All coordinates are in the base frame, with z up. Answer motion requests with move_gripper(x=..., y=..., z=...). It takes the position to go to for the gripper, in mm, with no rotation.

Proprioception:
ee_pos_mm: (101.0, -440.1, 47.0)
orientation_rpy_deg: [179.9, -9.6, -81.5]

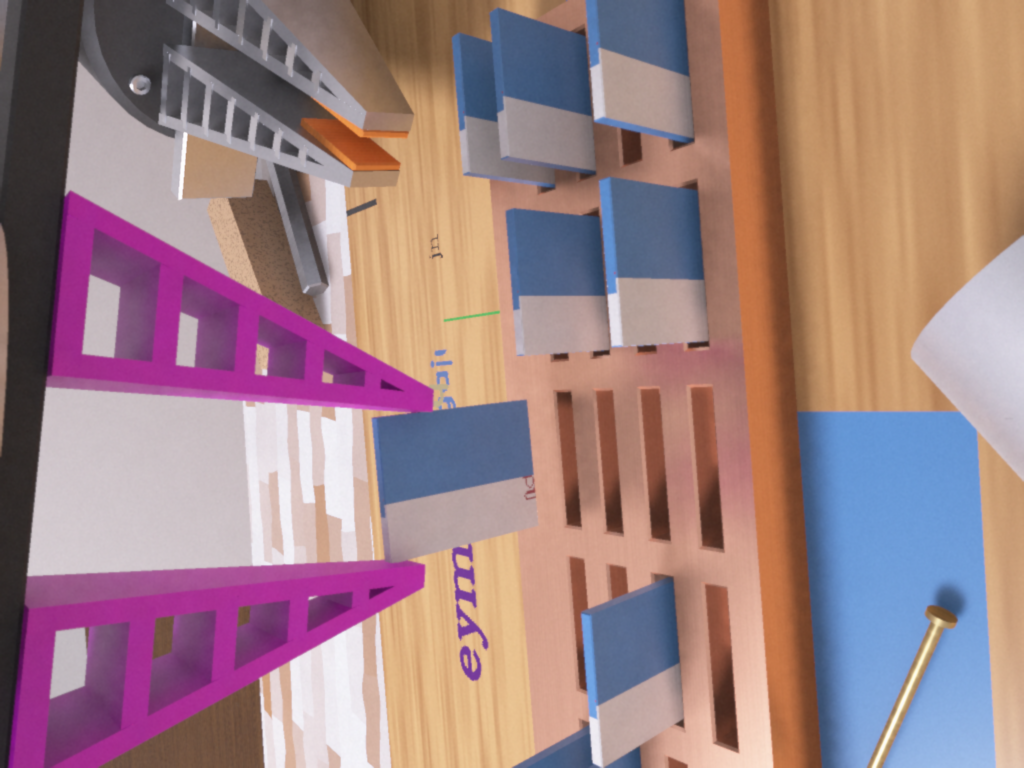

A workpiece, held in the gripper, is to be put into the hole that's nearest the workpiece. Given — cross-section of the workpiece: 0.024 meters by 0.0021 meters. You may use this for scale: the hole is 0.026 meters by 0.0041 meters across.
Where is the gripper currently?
(101.0, -440.1, 47.0)
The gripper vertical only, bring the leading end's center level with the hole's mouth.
move_gripper(x=101.0, y=-440.1, z=40.6)
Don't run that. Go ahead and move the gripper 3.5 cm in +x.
move_gripper(x=136.0, y=-440.1, z=47.0)
